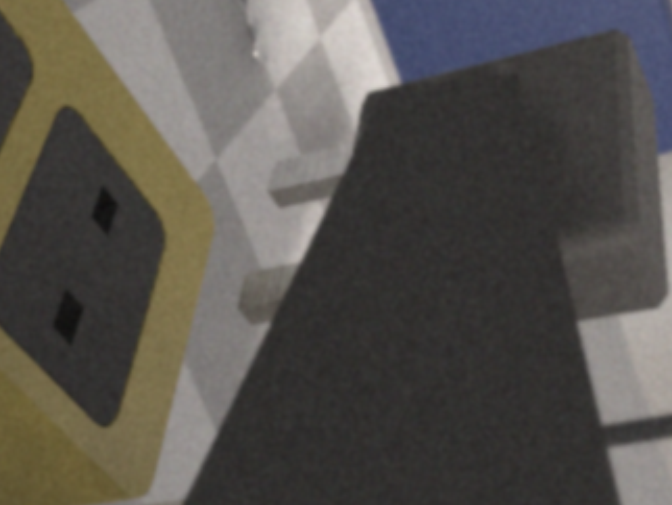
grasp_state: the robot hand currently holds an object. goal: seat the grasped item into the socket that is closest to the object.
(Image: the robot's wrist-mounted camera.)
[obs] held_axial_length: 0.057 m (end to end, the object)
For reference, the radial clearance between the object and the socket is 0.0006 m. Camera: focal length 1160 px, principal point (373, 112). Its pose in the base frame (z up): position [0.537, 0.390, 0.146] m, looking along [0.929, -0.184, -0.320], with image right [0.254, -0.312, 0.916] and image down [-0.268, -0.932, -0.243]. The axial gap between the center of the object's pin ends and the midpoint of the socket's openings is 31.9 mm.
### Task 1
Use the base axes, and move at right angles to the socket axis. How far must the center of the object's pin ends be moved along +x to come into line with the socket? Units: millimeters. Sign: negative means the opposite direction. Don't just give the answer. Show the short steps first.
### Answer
Move toward the bottom of the picture ≈ -2.9 mm, along [-0.27, -0.96, 0.00]
Move to the far side ≈ 3.1 mm, along [0.96, -0.27, 0.00]
x: -2.9 × -0.27 + 3.1 × 0.96 = 3.8 mm
=> 3.8
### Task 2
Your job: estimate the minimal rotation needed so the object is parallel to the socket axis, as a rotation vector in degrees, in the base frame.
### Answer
[0, 3, 0]
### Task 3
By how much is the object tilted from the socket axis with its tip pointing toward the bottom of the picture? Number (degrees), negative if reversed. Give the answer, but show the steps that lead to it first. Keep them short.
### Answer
Tip at (261, 239)
50 mm back along its center line: (591, 169)
If it were straight, that would be at (592, 161)
The difference has a component of 6.7 px toward the bottom of the picture
At about 7.57 px/mm, that's 6.7 / 7.57 = 0.9 mm
Its back end leans asin(0.9 / 50) = 1° that way, so its tip points toward the top of the picture
=> -1
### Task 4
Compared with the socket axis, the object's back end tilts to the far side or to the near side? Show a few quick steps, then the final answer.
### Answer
If it were straight, the object would be seen about 64° from end-on
It's seen about 62° from end-on
Its back end leans 64 - 62 = 2° to the near side, so its tip points to the far side
=> near side
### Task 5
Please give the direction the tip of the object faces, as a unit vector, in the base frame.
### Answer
[0.05, 0.01, -1.00]
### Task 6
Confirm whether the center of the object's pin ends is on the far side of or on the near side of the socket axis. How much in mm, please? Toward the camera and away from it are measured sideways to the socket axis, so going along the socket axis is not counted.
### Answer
3.1 mm to the near side
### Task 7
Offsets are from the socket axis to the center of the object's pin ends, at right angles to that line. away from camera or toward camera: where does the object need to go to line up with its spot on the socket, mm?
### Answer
away from camera, 3.1 mm
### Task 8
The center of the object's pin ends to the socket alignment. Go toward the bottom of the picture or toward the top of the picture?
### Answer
up
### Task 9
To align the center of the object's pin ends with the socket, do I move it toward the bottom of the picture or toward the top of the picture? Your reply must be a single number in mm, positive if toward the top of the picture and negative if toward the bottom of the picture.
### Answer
2.9
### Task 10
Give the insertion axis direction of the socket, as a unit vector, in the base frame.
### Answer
[0.00, 0.00, -1.00]
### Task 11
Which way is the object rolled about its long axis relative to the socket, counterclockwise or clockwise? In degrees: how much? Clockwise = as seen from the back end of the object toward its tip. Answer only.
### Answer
0°
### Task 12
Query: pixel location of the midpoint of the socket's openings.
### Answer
(87, 261)
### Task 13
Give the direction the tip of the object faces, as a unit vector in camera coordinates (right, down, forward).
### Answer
[-0.90, 0.23, 0.36]
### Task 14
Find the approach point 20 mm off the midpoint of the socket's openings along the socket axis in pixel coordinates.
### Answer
(196, 235)
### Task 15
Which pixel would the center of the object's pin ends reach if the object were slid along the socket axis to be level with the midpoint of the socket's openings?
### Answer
(80, 282)
